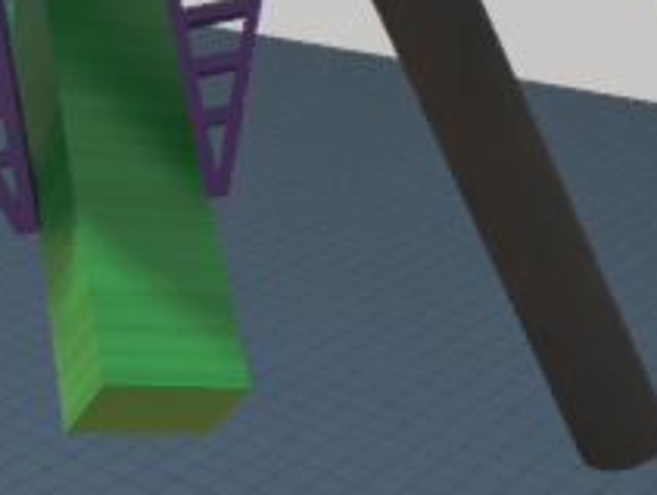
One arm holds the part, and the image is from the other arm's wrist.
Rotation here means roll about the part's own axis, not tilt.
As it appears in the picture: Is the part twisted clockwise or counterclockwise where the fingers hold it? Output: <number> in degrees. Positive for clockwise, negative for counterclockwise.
+30
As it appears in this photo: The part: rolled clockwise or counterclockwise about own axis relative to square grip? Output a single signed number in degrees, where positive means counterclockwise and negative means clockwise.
-30
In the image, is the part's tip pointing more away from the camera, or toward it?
toward
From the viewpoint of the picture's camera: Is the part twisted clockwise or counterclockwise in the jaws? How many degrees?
clockwise, 30°
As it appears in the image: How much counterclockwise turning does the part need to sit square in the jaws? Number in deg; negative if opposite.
+30
